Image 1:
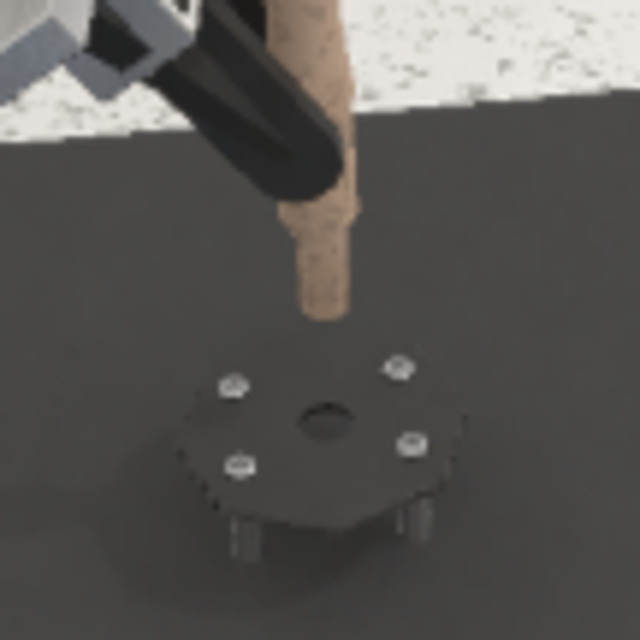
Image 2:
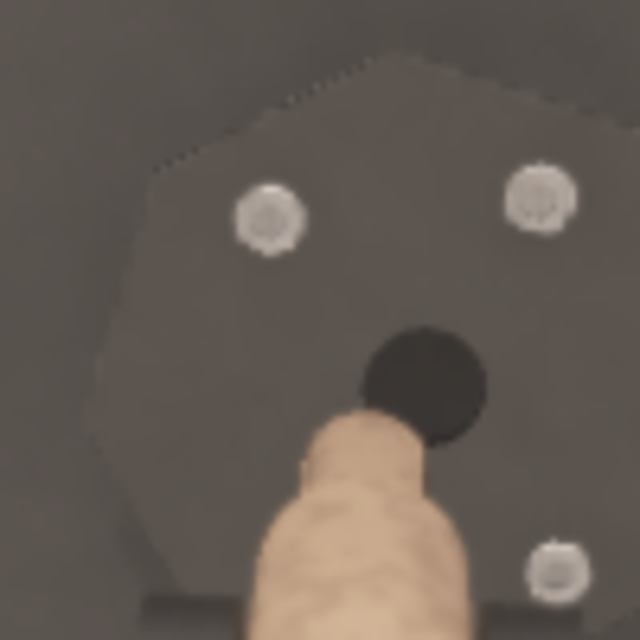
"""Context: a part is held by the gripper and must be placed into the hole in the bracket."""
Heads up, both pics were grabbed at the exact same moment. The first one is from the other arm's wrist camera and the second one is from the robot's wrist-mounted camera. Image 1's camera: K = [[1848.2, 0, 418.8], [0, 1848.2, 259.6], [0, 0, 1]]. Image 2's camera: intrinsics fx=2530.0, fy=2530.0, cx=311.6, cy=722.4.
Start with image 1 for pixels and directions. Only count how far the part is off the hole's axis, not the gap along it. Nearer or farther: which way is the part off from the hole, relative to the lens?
Farther

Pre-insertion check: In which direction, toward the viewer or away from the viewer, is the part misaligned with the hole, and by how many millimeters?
Away from the viewer, 3.9 mm

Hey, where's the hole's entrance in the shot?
(325, 422)

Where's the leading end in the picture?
(325, 305)

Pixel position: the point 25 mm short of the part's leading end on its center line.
(315, 174)

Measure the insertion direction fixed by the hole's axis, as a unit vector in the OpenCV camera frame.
[0.03, 0.78, 0.62]

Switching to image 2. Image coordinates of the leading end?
(365, 469)

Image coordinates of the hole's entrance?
(424, 388)

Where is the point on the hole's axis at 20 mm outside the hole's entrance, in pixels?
(428, 482)

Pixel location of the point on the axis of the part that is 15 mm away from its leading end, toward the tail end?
(363, 554)

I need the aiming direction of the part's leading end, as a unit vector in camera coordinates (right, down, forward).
[0.03, -0.42, 0.91]

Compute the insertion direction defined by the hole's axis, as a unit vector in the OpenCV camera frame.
[0.03, -0.42, 0.91]

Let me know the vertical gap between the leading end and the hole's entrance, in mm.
21.2

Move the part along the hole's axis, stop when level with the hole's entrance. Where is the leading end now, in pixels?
(368, 370)

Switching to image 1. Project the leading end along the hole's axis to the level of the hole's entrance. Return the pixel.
(333, 405)
